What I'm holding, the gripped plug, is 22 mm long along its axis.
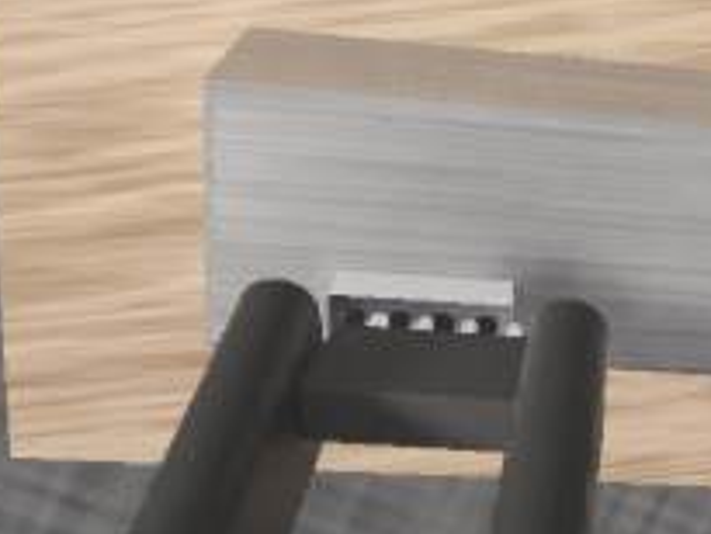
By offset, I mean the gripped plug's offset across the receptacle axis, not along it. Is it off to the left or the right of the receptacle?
right
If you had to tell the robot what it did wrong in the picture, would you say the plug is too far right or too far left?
I'd say it's too far right.
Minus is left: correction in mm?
-3.0 mm
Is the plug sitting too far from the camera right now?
No
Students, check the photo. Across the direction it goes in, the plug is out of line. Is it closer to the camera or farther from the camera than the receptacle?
Closer
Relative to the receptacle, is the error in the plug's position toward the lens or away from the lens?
Toward the lens
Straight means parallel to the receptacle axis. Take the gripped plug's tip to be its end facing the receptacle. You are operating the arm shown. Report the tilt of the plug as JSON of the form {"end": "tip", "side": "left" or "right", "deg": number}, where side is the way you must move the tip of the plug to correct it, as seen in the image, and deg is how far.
{"end": "tip", "side": "left", "deg": 6}
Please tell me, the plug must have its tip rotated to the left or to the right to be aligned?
To the left.
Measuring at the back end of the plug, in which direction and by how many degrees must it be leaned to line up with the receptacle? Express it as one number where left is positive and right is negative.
-6°
